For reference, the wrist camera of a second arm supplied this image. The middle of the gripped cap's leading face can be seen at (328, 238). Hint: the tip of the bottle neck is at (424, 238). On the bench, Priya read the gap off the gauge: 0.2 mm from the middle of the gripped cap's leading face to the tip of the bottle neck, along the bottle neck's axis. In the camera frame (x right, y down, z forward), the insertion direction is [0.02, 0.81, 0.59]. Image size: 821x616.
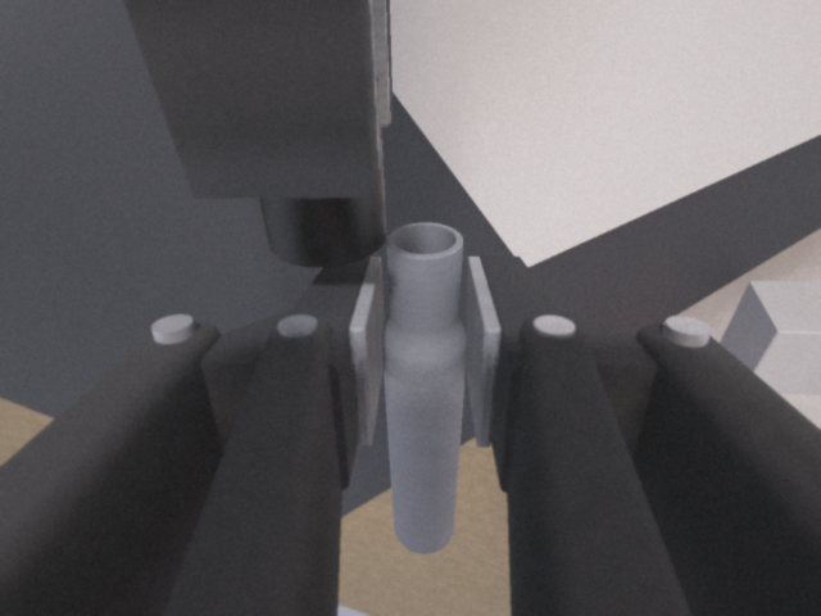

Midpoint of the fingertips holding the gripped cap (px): (314, 146)
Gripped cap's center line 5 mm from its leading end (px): (325, 209)
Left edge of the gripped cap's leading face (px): (270, 242)
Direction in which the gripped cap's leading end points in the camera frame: [0.02, 0.81, 0.59]
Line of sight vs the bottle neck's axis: 63 degrees
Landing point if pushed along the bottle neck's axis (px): (329, 239)

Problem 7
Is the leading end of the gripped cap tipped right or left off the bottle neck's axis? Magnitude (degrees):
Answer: 0 degrees

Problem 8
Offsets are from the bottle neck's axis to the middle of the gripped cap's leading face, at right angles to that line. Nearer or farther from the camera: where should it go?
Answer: nearer
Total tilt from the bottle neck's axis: 0 degrees
